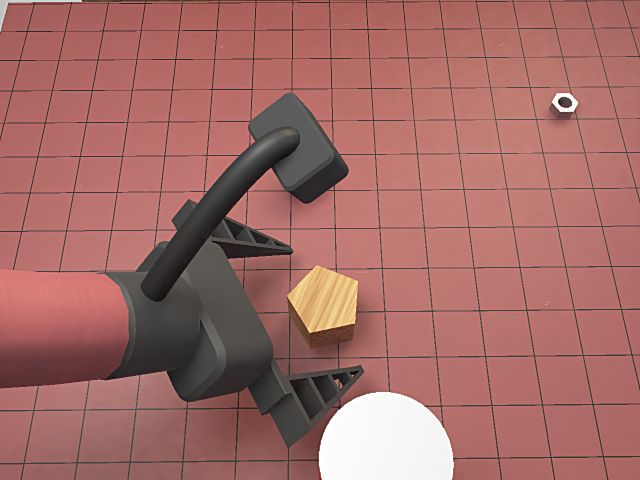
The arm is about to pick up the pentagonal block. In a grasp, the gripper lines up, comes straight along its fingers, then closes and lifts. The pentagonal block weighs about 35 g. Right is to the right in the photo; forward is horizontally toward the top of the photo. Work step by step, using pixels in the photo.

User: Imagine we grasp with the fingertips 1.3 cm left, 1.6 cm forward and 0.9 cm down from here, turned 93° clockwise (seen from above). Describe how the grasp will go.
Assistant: Open fingertips: (244, 319) and (365, 266)
Their height above the table: 0.9 cm
Way in: clear.
The fingers overlap it by 1.0 cm from their tips.
They only catch its edge, so the first finger pushes it aside.
Answer: A finger catches its edge, and pushes it aside.
